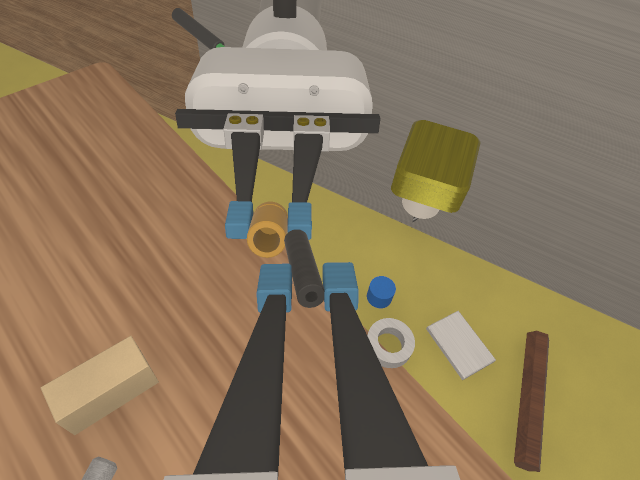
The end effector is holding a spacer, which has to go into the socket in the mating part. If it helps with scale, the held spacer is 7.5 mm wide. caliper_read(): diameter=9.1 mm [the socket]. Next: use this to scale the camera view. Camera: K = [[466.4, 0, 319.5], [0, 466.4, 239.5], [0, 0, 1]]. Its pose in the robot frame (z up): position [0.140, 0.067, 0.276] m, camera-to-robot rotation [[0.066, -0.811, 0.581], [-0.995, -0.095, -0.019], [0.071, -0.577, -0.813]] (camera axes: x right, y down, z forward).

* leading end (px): (296, 239)
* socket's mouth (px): (266, 240)
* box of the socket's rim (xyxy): [253, 227, 279, 252]
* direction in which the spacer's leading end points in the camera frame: [-0.18, -0.49, 0.85]
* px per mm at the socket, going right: 3.0
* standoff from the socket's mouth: 10.0 mm
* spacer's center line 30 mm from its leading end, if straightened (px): (294, 282)
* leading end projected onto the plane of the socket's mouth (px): (296, 228)
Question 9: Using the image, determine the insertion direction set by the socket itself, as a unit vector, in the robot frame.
[0.84, 0.05, -0.55]
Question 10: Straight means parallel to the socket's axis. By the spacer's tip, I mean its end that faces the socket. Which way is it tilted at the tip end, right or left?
left
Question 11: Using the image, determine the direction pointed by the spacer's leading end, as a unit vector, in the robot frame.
[0.88, 0.21, -0.42]
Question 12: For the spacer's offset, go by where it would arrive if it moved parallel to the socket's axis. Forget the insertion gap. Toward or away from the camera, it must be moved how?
Away from the camera
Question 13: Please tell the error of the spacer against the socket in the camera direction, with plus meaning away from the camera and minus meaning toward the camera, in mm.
-5.3 mm
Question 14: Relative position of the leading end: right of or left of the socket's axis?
right
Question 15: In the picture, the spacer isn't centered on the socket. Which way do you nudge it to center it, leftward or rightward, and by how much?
Leftward, 9.5 mm
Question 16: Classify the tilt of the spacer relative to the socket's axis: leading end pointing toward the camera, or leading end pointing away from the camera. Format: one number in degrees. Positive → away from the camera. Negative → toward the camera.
-7
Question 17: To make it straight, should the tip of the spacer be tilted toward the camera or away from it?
The tip should be tilted 7° away from the camera.
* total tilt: 12 deg
